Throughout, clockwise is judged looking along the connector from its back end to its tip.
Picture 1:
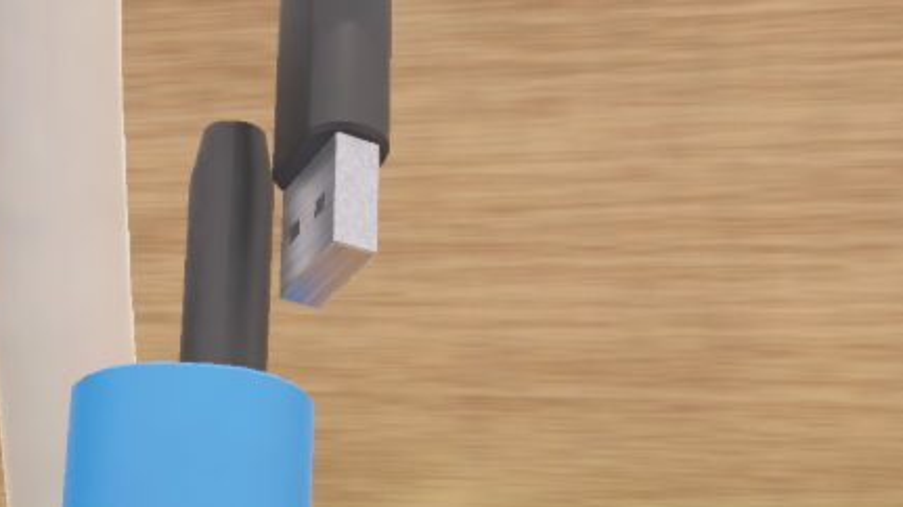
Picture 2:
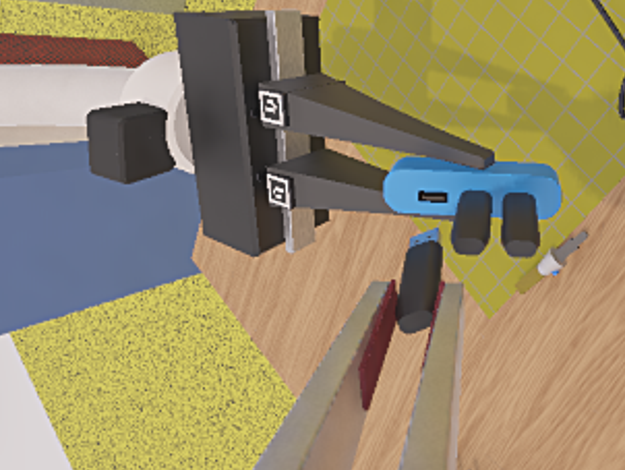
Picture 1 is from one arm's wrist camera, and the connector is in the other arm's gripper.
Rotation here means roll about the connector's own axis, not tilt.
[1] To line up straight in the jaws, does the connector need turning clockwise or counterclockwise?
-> Clockwise
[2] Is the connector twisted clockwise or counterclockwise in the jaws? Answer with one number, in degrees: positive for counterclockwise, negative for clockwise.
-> 20.9
